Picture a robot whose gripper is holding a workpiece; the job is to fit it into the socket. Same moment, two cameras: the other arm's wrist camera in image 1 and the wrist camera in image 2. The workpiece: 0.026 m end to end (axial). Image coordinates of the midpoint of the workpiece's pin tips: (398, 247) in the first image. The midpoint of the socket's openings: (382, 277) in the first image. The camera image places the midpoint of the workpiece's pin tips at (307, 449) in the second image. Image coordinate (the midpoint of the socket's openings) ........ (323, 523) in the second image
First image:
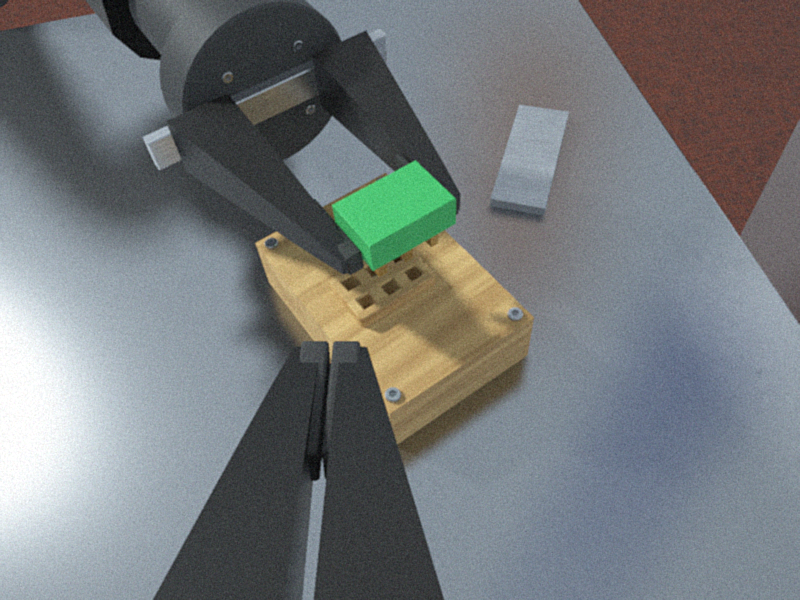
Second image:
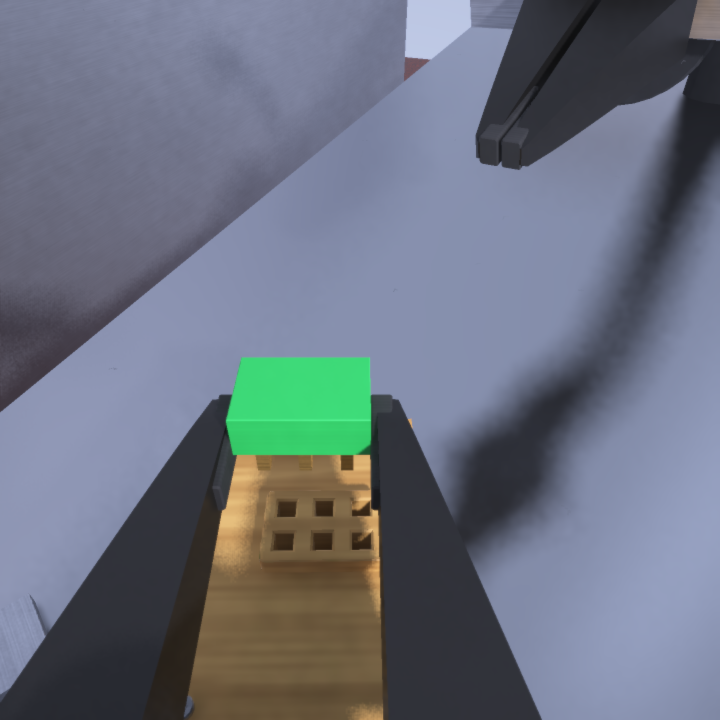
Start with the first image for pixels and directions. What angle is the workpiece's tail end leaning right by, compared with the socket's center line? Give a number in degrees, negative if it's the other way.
0

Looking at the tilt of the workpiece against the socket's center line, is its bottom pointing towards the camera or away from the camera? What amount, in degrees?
0 degrees

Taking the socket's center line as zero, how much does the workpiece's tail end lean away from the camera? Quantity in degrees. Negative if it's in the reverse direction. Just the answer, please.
0

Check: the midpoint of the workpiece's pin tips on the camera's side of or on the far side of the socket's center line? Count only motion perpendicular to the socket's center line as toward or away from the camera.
camera's side

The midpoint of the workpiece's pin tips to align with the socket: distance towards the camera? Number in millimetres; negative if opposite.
-5.6

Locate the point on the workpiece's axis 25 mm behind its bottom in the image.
(393, 203)

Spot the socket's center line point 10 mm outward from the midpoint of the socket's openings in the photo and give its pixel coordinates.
(380, 262)

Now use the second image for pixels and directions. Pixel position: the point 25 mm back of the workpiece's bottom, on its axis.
(302, 388)

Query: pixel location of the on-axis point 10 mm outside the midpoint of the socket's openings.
(321, 504)

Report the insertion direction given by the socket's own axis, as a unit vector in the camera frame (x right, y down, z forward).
[0.00, 0.76, 0.65]

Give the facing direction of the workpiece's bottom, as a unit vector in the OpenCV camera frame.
[0.00, 0.76, 0.65]

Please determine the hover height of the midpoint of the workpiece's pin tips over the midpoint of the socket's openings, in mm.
25.1 mm

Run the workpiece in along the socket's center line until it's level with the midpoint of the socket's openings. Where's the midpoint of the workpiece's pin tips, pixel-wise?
(312, 500)

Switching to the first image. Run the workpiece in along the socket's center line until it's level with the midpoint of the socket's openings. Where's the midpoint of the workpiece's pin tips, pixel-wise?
(401, 285)

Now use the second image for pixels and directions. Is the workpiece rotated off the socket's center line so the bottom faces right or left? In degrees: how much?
0 degrees
